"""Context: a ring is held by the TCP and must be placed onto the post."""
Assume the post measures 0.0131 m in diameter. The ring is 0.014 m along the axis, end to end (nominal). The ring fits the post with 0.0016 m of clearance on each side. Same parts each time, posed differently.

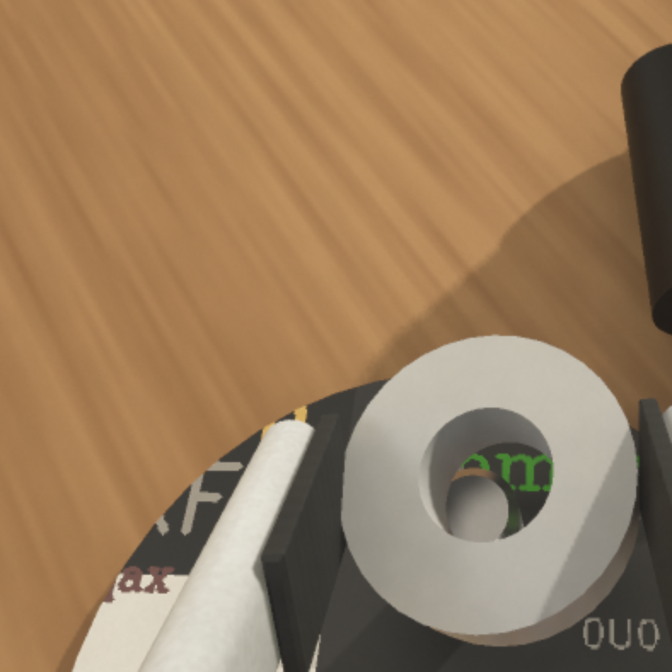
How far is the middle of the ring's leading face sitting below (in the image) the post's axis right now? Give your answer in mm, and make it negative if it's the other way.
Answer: -0.4
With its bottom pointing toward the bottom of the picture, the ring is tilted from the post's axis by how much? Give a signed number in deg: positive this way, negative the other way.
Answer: -0.2
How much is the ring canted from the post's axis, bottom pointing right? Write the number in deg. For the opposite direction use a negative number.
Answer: +5.8
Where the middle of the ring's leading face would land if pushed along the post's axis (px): [508, 508]
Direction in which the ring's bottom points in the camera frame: [0.13, 0.46, 0.88]
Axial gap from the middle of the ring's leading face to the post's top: 3.9 mm

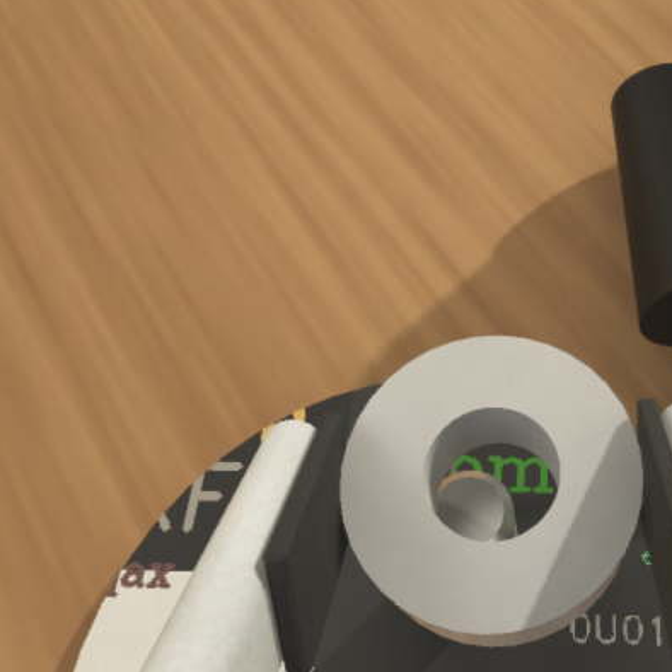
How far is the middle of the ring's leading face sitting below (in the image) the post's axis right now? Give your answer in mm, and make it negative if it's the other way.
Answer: +1.1
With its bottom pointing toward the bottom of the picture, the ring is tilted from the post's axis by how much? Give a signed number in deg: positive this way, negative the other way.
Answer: 0.0
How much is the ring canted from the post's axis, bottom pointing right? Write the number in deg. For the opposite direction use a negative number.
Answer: 0.0
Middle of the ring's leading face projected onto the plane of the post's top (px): [501, 519]
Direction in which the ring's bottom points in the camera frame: [0.00, 0.47, 0.88]
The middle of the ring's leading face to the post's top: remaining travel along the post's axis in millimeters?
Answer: Can't tell exactly from nearly end-on: roughly 3 to 17 mm. A side view would help.
